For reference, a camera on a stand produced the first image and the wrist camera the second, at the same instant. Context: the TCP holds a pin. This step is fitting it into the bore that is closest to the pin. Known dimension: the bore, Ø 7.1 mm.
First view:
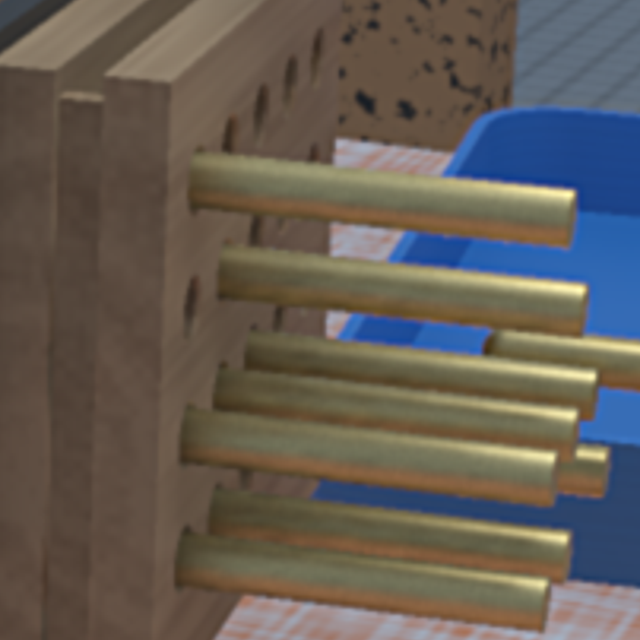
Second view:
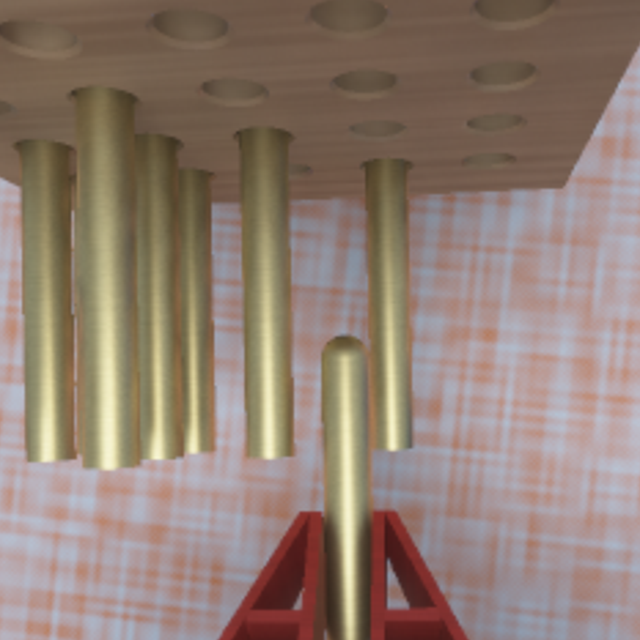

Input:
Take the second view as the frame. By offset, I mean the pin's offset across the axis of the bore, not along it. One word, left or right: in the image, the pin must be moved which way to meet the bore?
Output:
right
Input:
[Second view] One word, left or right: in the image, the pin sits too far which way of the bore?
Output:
left
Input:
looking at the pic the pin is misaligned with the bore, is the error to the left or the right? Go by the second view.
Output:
to the left
